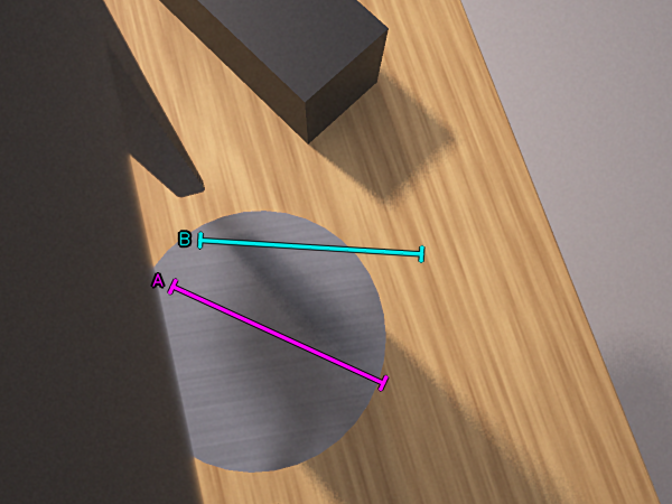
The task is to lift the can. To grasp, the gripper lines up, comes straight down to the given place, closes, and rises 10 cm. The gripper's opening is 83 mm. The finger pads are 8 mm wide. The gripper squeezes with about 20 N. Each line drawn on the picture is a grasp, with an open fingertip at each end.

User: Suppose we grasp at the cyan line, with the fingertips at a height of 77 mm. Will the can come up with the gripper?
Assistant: No
